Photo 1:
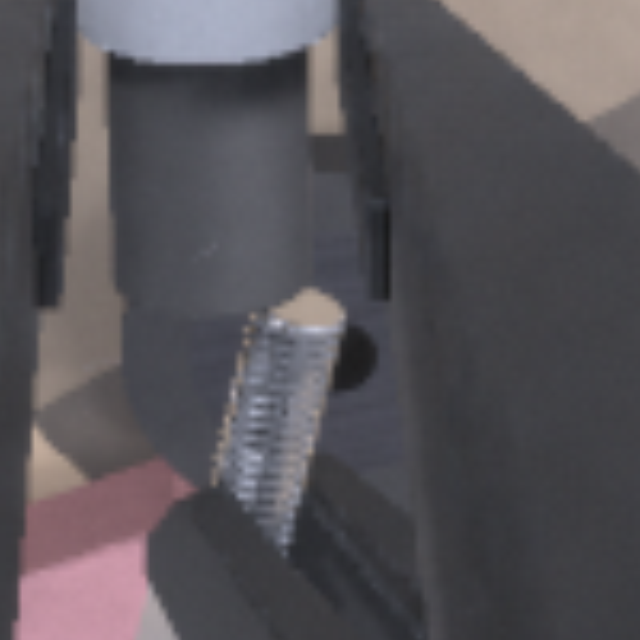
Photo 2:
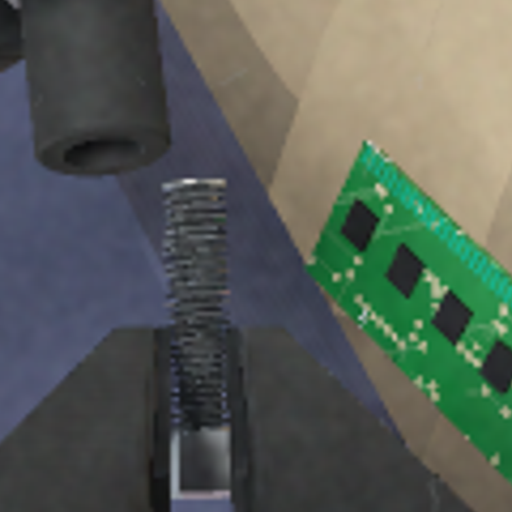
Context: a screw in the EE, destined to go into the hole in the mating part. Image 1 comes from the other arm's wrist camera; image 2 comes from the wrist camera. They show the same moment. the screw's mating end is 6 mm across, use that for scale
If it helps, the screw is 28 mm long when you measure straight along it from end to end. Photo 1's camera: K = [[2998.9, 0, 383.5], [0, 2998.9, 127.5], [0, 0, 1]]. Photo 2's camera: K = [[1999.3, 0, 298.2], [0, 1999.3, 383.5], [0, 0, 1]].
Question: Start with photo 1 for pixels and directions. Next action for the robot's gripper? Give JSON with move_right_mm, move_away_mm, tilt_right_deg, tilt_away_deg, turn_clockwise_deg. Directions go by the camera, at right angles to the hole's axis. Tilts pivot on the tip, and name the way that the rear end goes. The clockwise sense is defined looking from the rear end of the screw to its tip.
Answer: {"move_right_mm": -5.4, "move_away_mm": -5.4, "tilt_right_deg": 13, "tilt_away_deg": -4, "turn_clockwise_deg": 0}
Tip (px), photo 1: (301, 305)
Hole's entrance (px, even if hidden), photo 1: (213, 282)
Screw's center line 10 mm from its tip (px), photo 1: (267, 442)
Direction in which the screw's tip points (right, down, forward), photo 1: [0.23, -0.90, -0.37]
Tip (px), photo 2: (194, 182)
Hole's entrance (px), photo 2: (103, 153)
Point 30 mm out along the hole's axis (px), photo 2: (141, 484)
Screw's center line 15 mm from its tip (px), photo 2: (199, 353)
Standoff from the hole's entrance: 3.9 mm
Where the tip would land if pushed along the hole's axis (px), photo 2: (189, 140)
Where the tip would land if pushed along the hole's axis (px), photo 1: (300, 247)
